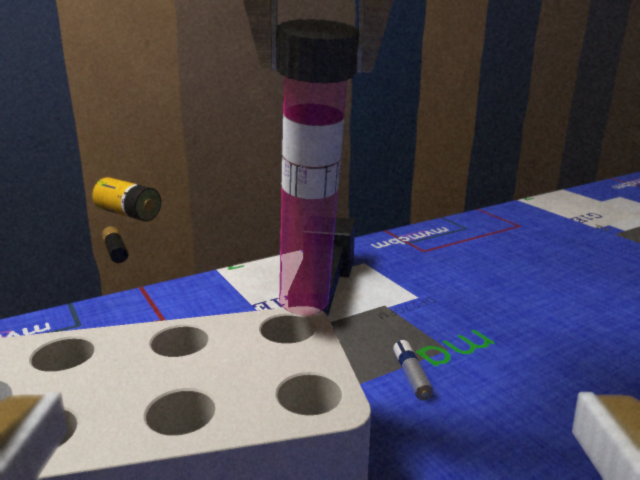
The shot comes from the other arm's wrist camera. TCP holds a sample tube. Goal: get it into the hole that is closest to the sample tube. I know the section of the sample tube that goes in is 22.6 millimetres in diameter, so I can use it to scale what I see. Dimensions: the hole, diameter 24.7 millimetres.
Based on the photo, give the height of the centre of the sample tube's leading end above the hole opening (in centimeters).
1.1 cm

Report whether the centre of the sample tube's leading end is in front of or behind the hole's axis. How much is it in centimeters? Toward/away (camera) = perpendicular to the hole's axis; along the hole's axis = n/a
behind, 0.5 cm

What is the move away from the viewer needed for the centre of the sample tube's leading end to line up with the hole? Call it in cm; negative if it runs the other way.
-0.5

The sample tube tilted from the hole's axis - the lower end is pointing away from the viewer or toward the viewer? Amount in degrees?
away, 10.6 deg

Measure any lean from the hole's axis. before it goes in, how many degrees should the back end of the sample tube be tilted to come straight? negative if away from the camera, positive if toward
-10.6°

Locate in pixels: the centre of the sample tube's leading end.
(303, 300)

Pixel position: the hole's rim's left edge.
(260, 328)

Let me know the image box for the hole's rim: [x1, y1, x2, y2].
[260, 314, 314, 342]

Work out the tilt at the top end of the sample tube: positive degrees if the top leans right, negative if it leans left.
+2.3°

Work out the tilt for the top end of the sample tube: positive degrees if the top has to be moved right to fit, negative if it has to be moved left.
-2.3°

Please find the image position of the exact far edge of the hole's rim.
(287, 314)

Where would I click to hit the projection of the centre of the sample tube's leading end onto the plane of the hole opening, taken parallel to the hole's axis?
(303, 322)

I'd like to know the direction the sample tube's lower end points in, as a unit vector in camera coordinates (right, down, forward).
[-0.06, 0.84, 0.55]

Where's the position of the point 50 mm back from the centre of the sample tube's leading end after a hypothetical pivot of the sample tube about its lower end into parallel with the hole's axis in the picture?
(303, 196)

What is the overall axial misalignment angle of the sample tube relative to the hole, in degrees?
10.8 deg
